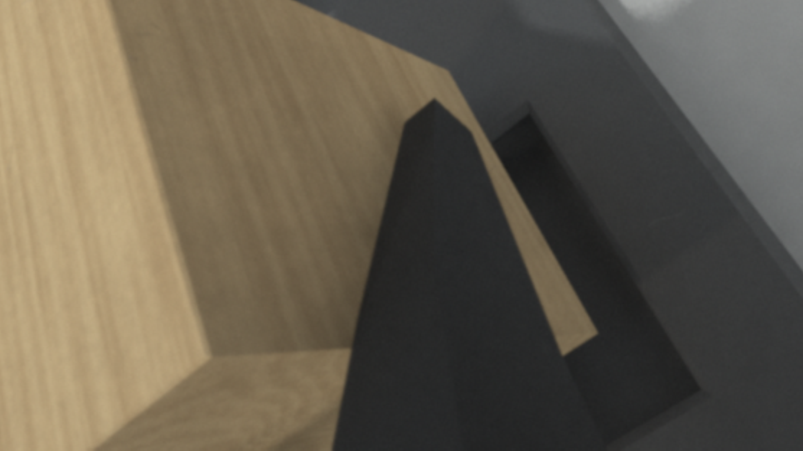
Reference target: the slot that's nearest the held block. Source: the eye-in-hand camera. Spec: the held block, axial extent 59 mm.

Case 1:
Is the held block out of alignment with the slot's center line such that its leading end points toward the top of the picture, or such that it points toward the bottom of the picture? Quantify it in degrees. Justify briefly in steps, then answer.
Leading end at [449, 237]
50 mm back along its center line: [135, 194]
If it were straight, that would be at [135, 199]
The difference has a component of 5.1 px toward the top of the picture
At about 12.29 px/mm, that's 5.1 / 12.29 = 0.4 mm
Its back end leans asin(0.4 / 50) = 0° that way
Final answer: 0°
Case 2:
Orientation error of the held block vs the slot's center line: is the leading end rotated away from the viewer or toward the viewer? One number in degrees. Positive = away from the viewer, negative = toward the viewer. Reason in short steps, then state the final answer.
If it were straight, the held block would be seen about 32° from end-on
It's seen about 32° from end-on
Its back end leans 32 - 32 = 0°
Final answer: 0
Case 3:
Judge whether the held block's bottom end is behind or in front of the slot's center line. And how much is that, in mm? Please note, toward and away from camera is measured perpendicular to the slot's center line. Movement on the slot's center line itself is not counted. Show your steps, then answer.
Leading end at [449, 237], slot at [530, 286]
Gap along the axis ≈ 9.1 mm
Pushed straight in, it lands at [483, 241]
Its miss has a component of 49.0 px away from the viewer
Scale that way ≈ 6.4 px/mm
Offset = 49.0 / 6.4 = 7.7 mm
Final answer: 7.7 mm behind
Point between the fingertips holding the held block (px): [352, 191]
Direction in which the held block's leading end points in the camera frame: [0.55, 0.26, 0.79]
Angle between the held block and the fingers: 54°
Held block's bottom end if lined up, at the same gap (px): [498, 285]
